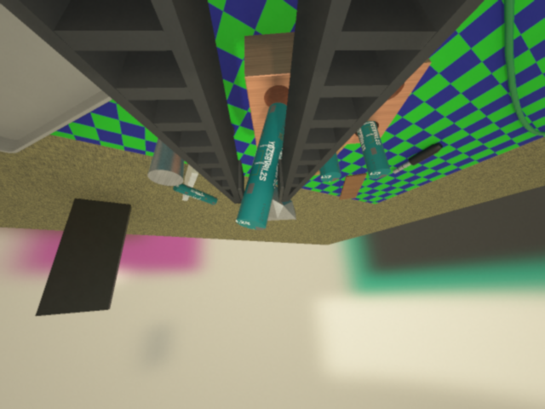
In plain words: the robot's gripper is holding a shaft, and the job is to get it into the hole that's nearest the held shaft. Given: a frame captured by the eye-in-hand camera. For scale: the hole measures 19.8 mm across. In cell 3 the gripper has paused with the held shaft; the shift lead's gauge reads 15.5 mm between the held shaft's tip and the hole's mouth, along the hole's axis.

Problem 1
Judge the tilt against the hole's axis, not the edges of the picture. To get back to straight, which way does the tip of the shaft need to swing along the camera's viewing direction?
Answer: Toward the camera
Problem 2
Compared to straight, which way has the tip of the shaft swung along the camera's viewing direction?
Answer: Away from the camera
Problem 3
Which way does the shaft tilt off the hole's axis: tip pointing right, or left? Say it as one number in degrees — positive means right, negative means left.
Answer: +15
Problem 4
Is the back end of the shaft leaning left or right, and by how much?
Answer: Left, 15°
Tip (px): (279, 112)
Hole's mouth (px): (277, 97)
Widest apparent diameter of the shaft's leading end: 24 px
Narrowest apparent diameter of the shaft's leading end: 19 px
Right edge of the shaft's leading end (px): (291, 113)
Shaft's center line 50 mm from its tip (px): (263, 175)
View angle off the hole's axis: 41 deg
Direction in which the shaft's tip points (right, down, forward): [0.20, -0.90, 0.39]
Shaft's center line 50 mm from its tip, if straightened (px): (285, 178)
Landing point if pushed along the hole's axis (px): (278, 96)
